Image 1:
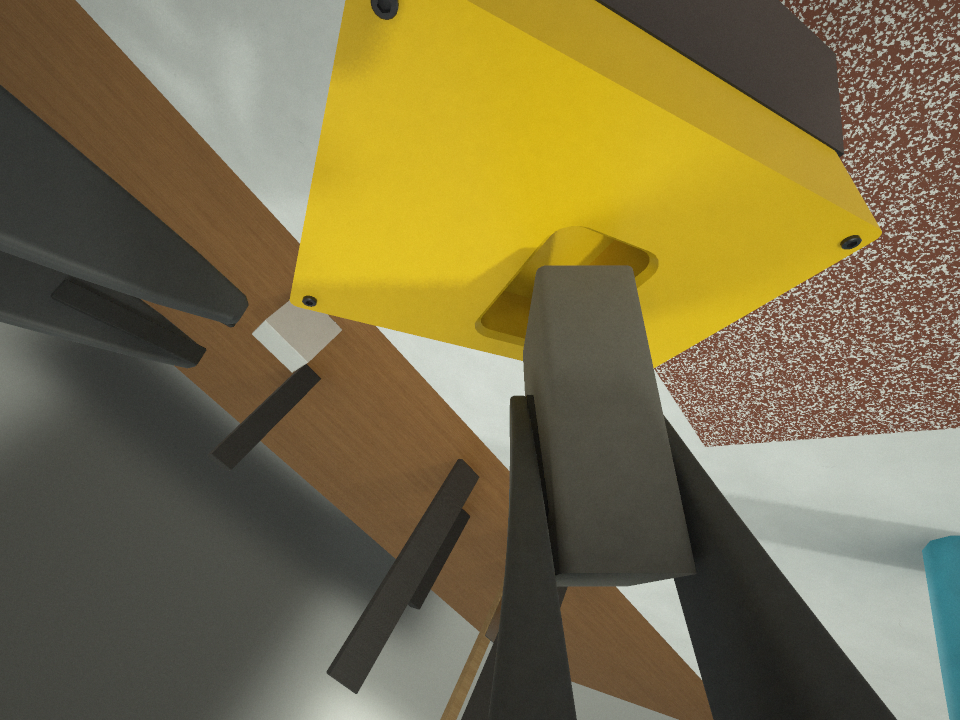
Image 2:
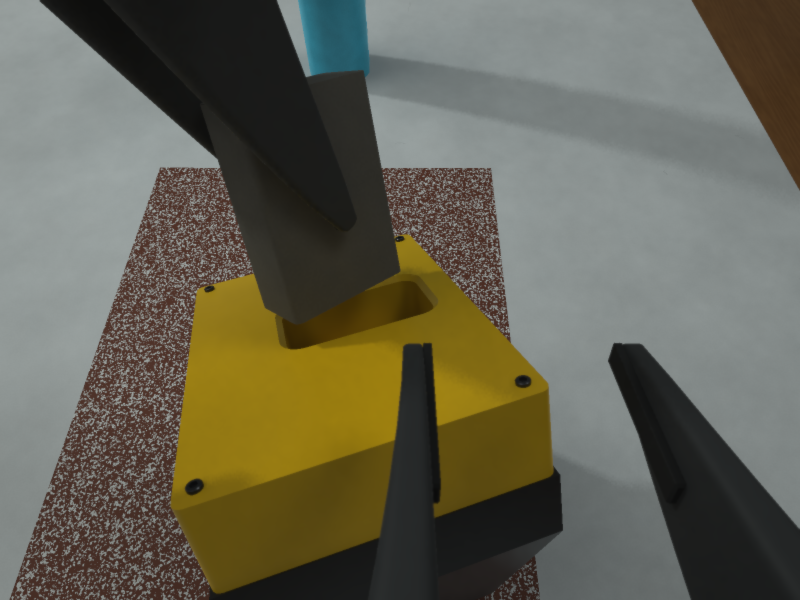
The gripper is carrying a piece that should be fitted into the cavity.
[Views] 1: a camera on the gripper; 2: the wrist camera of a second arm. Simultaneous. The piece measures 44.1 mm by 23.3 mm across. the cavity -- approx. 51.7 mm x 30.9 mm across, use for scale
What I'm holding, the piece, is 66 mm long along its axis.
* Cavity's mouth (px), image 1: [557, 300]
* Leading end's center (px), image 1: [570, 318]
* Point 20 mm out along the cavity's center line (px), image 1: [563, 358]
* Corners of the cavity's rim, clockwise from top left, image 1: [564, 225], [661, 262], [553, 350], [474, 330]
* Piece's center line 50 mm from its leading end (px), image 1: [591, 502]
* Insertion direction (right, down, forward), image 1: [0.00, -0.87, 0.49]
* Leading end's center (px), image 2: [333, 288]
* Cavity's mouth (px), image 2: [354, 308]
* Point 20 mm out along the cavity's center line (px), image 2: [342, 256]
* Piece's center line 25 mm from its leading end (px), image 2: [316, 219]
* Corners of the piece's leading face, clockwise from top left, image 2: [261, 306], [363, 257], [403, 270], [297, 326]
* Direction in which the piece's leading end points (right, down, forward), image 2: [0.17, 0.87, 0.46]
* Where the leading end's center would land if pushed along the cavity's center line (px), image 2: [340, 312]
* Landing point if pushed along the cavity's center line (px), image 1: [567, 289]
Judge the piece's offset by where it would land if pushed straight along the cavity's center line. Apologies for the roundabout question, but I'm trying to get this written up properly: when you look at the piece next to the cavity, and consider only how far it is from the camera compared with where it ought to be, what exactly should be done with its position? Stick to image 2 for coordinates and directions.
Move it farther from the camera
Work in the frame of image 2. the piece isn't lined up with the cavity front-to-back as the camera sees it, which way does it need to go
back, away from the camera
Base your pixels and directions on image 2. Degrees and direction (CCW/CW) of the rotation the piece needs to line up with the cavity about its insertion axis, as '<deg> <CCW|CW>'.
26 CW
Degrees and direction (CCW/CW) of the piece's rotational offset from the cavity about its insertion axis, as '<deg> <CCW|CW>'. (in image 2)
26 CCW
